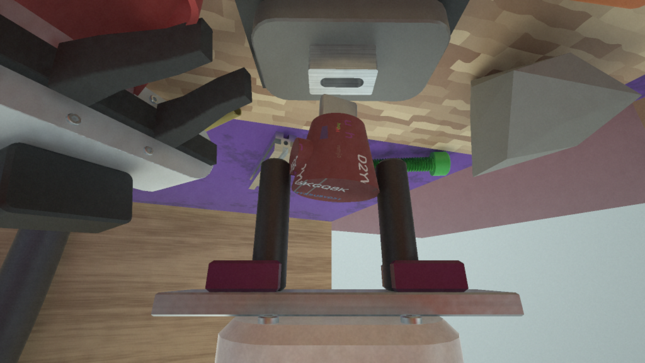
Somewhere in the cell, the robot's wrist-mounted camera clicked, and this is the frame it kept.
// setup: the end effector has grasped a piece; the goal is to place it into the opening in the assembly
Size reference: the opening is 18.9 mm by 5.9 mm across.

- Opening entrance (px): (341, 82)
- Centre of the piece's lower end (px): (339, 100)
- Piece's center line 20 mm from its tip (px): (337, 144)
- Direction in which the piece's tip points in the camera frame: [0.05, -0.95, 0.31]
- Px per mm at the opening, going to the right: 2.3
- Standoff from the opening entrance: 10.7 mm
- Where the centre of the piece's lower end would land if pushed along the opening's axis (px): (338, 79)
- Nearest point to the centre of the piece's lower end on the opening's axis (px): (342, 103)
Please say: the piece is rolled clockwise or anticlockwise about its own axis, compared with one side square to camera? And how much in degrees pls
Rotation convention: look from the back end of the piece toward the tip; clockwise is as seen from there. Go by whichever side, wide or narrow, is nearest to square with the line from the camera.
23° clockwise
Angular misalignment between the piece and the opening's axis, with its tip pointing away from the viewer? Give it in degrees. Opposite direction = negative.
-1
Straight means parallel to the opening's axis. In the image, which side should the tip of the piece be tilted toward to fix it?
Left
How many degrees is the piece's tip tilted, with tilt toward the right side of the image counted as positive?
2°
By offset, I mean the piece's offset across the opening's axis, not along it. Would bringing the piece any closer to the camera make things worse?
Yes
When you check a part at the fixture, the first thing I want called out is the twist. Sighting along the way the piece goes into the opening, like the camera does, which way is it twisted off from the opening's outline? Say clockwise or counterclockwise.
clockwise
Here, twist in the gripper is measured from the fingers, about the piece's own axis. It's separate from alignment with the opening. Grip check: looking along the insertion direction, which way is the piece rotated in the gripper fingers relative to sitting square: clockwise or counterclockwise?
Clockwise
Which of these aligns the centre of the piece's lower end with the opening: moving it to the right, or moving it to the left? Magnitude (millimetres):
1.3 mm right
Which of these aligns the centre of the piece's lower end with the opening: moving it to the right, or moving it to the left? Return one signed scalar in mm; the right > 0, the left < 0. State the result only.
1.3
